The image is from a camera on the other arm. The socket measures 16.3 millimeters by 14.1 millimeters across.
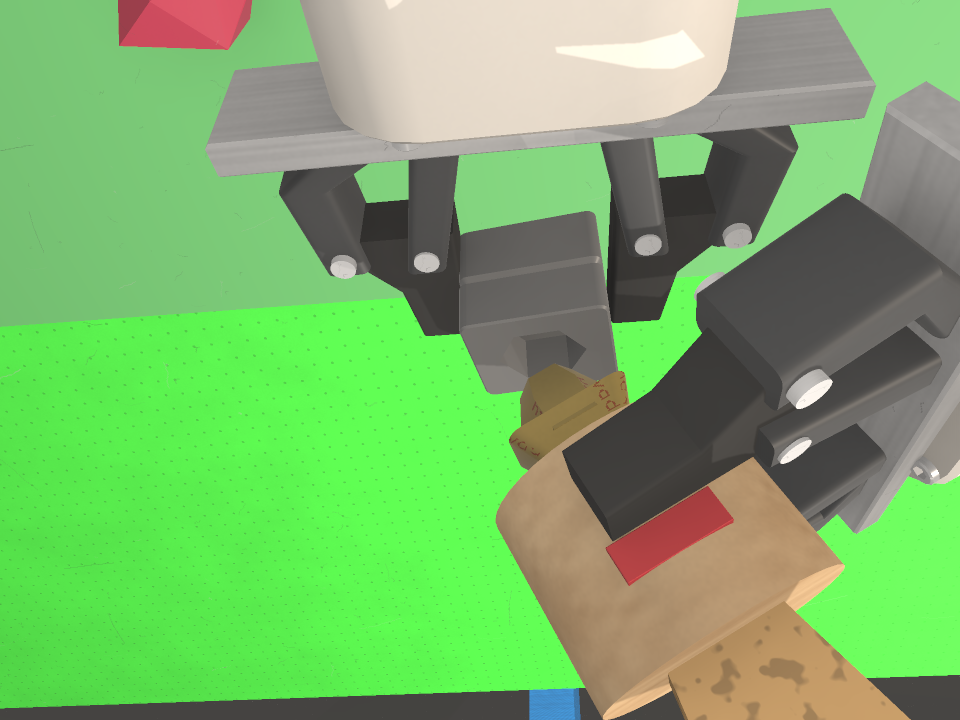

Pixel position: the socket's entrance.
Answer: (542, 355)

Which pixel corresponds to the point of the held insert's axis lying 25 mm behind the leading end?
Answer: (626, 500)

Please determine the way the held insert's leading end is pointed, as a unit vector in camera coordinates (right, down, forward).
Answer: [-0.44, -0.70, 0.56]

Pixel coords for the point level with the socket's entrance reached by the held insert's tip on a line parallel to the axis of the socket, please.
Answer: (542, 341)

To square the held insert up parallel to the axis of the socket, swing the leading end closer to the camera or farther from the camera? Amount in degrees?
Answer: 2.0° closer

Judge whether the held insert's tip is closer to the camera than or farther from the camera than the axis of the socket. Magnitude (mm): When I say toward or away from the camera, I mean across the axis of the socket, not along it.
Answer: 4.5 mm closer

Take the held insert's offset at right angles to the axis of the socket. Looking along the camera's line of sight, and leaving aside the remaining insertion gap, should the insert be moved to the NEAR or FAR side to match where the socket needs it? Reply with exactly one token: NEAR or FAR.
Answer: FAR

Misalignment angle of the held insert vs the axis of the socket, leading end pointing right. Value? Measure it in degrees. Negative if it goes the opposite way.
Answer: -25.9
